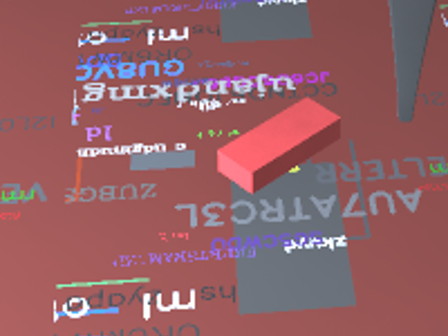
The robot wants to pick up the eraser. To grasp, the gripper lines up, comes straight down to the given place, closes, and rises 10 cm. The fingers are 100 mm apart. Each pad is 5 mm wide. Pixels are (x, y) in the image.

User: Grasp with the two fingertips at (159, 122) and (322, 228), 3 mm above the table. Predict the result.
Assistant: It's held firmly, and lifts cleanly.
